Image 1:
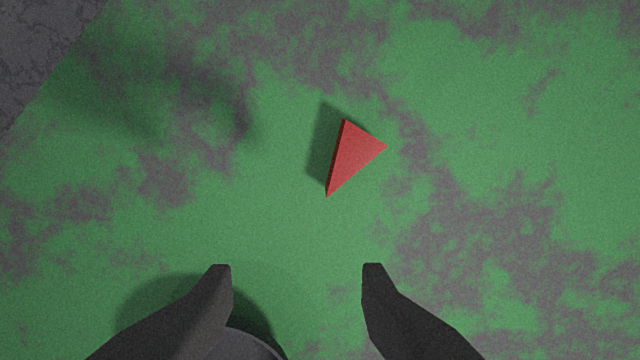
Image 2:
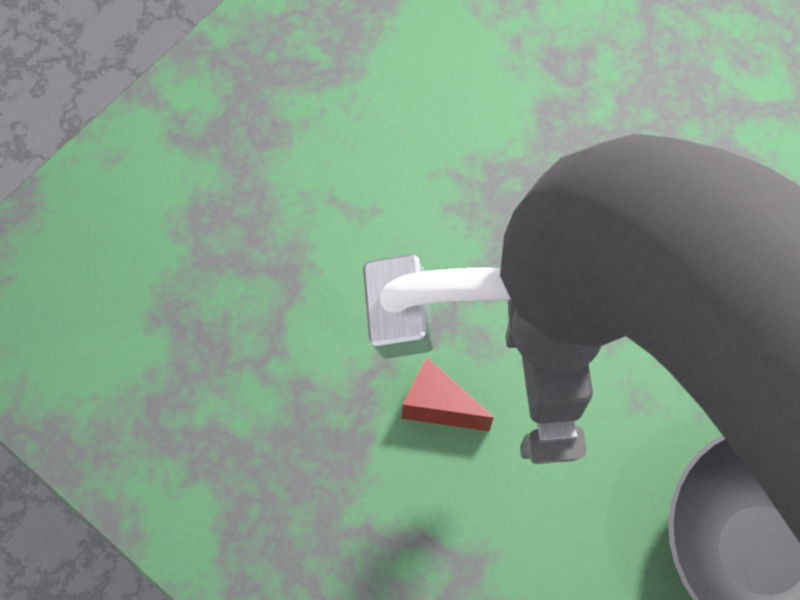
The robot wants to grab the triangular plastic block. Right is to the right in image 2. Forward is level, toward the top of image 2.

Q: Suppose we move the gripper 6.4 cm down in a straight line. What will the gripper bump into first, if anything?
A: Nothing
